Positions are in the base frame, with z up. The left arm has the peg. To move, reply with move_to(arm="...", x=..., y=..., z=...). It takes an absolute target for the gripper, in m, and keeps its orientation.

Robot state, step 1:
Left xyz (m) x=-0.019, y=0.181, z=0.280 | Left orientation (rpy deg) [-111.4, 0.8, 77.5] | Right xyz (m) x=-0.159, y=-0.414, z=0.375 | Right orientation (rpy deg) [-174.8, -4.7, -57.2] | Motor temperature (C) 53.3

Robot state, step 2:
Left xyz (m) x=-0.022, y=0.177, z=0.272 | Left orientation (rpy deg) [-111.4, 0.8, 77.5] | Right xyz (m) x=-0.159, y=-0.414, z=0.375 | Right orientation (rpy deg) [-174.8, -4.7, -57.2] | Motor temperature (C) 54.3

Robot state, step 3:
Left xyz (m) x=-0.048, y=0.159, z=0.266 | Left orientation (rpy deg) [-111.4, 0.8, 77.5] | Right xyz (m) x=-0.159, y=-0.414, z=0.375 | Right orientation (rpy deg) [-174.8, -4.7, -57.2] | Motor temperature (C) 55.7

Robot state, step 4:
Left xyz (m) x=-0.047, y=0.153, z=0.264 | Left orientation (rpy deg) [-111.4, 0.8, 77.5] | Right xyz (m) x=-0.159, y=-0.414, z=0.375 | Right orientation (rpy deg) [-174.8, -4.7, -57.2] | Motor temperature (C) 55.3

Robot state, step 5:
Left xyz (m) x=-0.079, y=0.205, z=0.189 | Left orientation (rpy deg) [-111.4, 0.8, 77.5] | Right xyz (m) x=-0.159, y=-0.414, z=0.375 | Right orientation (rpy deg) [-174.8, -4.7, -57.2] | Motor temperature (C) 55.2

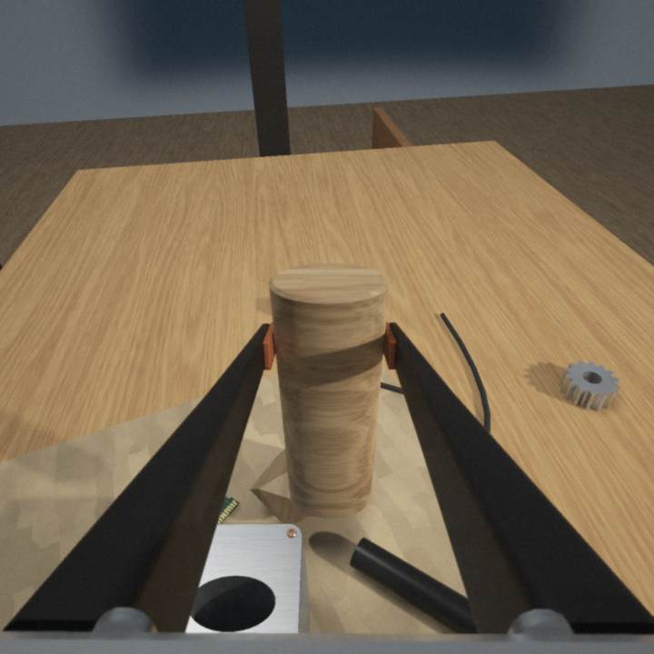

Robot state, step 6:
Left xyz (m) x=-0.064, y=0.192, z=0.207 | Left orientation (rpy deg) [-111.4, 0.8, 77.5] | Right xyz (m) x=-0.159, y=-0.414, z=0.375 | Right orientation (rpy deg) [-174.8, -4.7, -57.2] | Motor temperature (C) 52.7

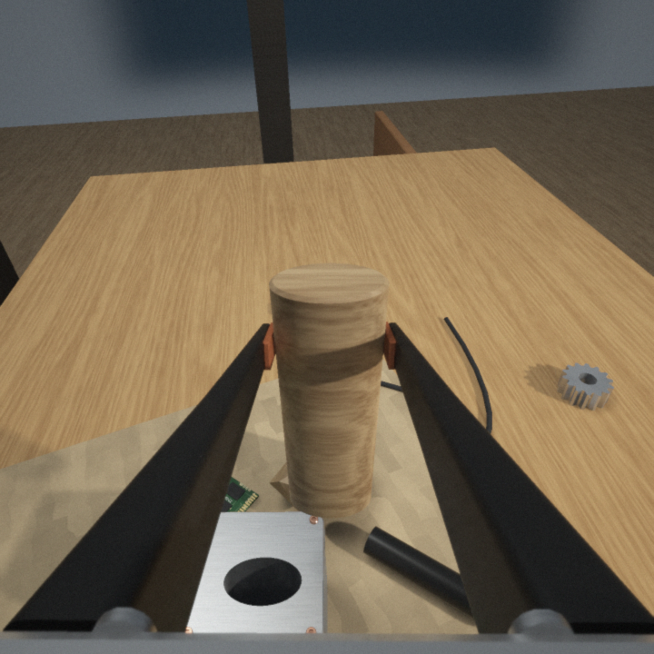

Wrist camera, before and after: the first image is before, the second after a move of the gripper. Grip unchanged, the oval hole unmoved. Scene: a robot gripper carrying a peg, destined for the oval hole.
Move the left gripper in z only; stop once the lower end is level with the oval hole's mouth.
move_to(arm="left", x=-0.064, y=0.192, z=0.165)
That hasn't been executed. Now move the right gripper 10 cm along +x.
move_to(arm="right", x=-0.059, y=-0.414, z=0.375)
